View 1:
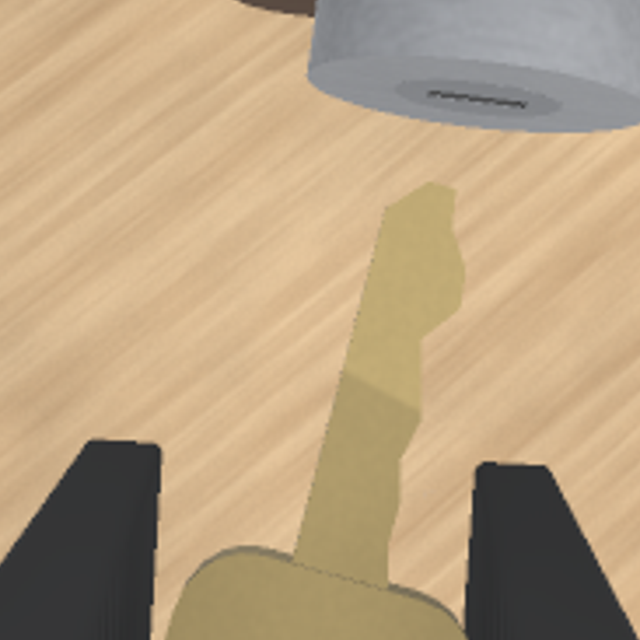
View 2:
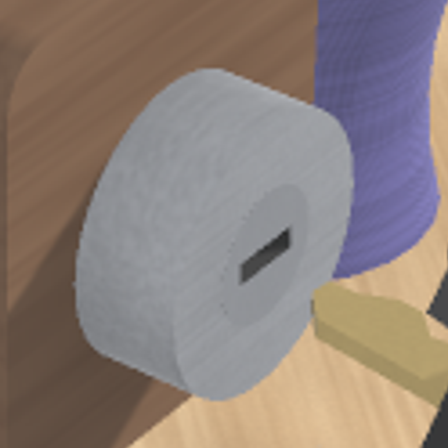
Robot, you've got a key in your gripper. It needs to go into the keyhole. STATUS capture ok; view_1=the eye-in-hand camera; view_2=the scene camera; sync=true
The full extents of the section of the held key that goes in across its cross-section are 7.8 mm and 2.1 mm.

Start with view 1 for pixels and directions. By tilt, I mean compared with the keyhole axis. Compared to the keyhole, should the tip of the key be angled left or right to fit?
Left.
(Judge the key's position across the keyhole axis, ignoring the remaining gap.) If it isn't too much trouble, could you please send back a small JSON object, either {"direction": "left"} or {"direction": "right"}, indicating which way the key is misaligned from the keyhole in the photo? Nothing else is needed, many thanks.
{"direction": "left"}
